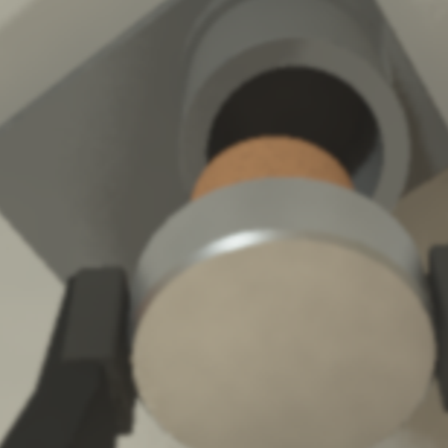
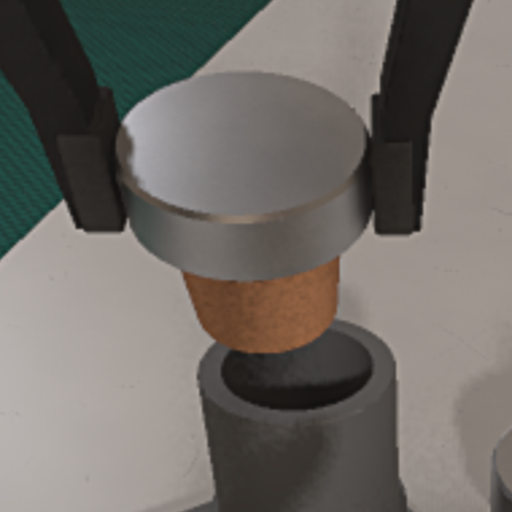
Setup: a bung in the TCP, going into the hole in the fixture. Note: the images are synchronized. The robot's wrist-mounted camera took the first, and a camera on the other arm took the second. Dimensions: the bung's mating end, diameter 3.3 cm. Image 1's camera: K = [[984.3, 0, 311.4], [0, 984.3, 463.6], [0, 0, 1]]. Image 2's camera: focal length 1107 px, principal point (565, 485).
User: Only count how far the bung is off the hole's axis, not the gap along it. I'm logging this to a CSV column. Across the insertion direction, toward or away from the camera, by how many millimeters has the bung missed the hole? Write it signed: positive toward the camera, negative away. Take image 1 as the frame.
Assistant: -3

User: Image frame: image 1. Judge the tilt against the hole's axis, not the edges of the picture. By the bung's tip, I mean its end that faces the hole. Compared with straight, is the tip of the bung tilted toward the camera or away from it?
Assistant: The tip is tilted 11° toward the camera.

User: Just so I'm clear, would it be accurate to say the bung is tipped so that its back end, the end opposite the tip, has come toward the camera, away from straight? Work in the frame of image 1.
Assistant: No

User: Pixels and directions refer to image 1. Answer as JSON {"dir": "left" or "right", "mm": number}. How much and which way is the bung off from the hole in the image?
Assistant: {"dir": "left", "mm": 5}

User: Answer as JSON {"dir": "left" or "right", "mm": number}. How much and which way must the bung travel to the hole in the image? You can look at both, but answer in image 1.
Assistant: {"dir": "right", "mm": 5}
